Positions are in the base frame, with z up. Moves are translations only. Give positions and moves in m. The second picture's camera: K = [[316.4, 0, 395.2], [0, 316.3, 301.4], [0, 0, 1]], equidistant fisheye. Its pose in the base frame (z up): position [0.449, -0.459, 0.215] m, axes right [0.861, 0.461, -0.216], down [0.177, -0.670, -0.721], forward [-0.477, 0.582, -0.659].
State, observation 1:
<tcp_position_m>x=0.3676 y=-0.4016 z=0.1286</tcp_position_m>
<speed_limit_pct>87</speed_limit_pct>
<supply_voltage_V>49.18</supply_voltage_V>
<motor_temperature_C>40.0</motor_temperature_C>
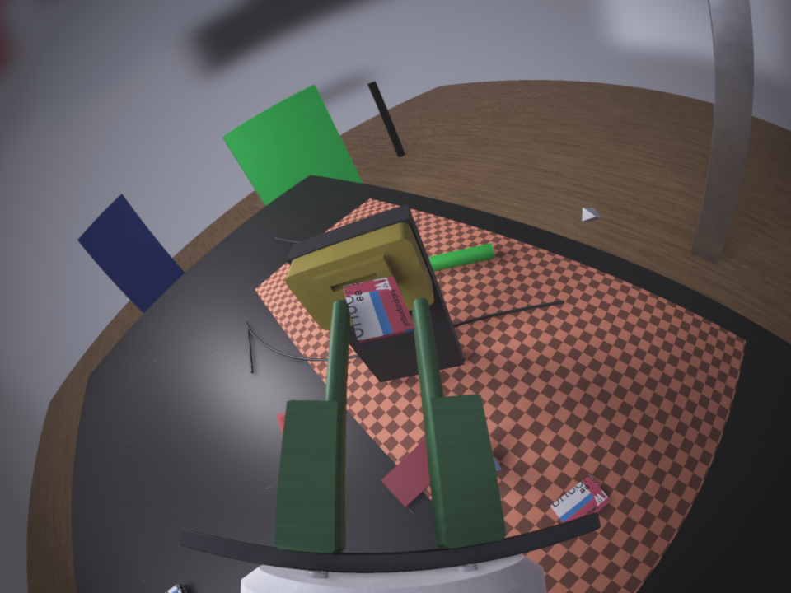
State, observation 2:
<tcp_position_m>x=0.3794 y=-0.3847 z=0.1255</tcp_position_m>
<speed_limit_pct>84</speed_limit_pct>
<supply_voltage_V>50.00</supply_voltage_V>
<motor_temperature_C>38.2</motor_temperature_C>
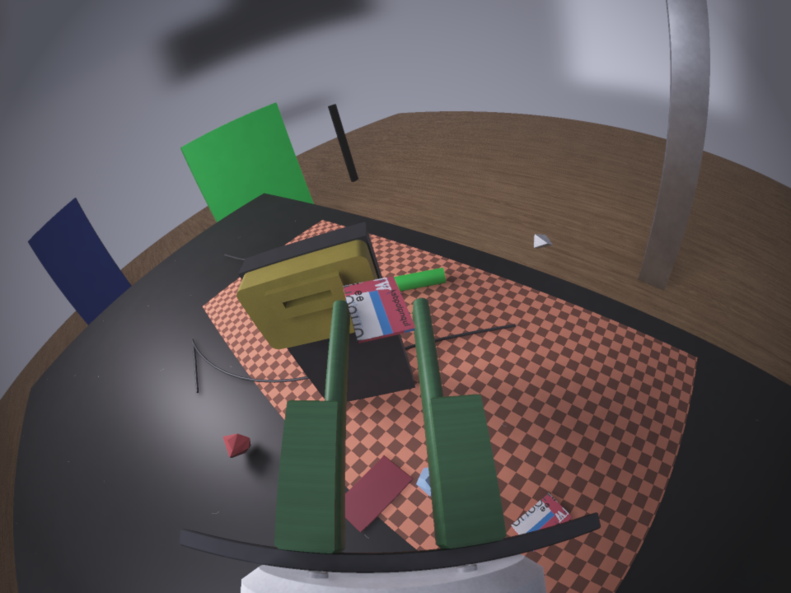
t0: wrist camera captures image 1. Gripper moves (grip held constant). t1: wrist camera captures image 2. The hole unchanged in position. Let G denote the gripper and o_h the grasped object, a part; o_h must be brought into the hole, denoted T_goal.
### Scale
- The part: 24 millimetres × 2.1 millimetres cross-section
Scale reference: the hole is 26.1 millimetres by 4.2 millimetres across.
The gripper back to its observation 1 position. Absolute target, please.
x=0.3676 y=-0.4016 z=0.1286
